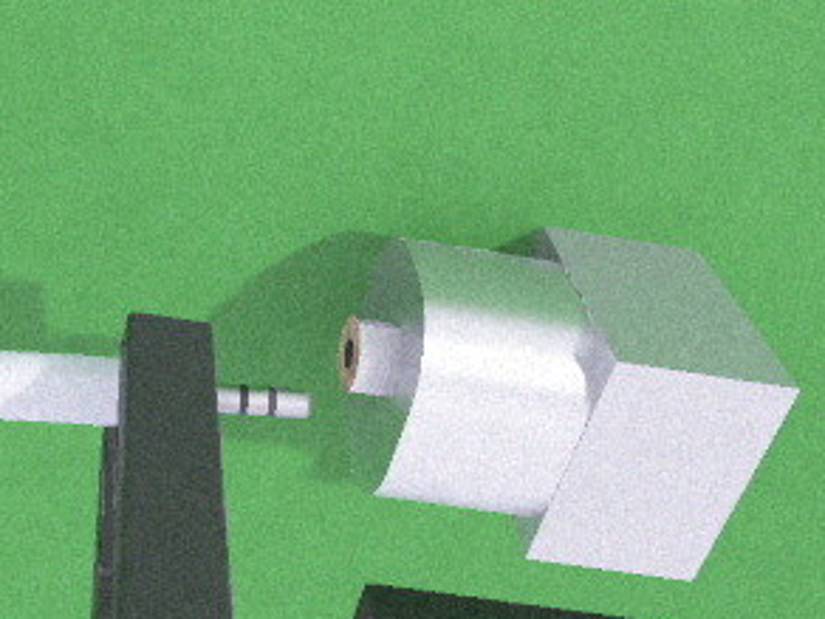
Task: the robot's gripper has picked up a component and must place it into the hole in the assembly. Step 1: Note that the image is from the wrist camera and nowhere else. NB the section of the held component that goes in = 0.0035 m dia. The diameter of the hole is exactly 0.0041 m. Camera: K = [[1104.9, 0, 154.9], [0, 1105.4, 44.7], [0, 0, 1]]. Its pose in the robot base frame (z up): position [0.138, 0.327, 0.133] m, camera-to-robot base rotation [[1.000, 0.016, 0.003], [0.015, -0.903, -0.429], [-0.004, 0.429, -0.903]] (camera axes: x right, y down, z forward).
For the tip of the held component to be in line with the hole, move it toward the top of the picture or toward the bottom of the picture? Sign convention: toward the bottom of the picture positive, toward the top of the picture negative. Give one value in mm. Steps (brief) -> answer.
Leading end at (308, 403), hole at (349, 353)
Gap along the axis ≈ 6.9 mm
Pushed straight in, it lands at (362, 411)
Its miss has a component of 55.8 px toward the bottom of the picture
Scale that way ≈ 8.04 px/mm
Offset = 55.8 / 8.04 = 6.9 mm
=> -6.9

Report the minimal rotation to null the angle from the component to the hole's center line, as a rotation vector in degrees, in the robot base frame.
[0, 0, -6]

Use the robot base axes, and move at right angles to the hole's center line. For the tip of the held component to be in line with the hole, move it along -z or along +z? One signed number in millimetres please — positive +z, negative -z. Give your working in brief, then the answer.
Move toward the bottom of the picture ≈ -6.9 mm, along [-0.13, -0.75, 0.65]
Move to the far side ≈ 8.1 mm, along [-0.11, -0.64, -0.76]
z: -6.9 × 0.65 + 8.1 × -0.76 = -10.6 mm
=> -10.6

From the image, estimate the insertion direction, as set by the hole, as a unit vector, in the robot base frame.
[0.99, -0.17, 0.00]

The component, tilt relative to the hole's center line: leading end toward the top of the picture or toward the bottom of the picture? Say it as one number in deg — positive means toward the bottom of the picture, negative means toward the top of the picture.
-5

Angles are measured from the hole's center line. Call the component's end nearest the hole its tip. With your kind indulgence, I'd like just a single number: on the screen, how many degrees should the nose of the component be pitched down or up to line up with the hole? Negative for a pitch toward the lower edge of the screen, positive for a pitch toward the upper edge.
-5°

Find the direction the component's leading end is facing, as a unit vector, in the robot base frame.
[1.00, -0.06, 0.01]

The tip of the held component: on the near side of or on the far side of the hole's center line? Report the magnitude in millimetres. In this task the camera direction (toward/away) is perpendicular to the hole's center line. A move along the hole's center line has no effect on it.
8.1 mm to the near side

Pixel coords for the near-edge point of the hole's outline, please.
(353, 353)

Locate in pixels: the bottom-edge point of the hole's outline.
(347, 369)

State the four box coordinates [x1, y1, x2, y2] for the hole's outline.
[344, 337, 353, 369]

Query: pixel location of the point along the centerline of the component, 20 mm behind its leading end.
(147, 393)

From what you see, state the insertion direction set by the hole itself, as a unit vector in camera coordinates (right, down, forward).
[0.98, 0.17, 0.07]

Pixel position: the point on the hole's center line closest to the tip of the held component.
(298, 345)

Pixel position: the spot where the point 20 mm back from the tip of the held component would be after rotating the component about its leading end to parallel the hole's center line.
(150, 380)
